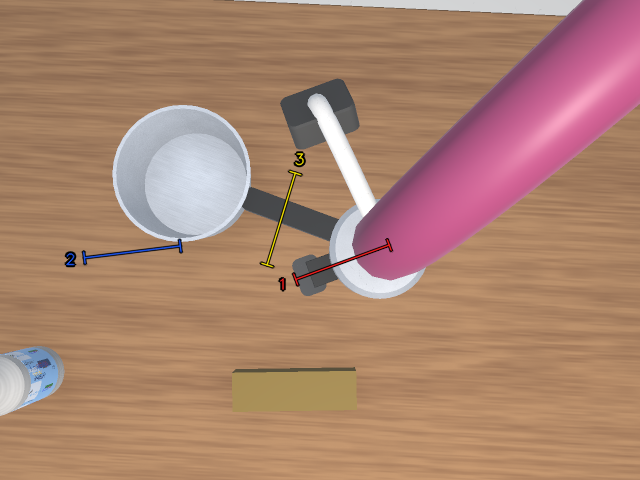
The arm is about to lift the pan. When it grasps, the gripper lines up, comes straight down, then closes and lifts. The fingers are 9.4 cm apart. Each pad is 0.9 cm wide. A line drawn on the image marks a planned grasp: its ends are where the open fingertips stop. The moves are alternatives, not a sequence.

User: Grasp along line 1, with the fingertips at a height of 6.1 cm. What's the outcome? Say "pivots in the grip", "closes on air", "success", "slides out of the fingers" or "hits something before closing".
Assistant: slides out of the fingers

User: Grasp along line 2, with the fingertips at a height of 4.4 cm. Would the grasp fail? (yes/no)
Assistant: yes
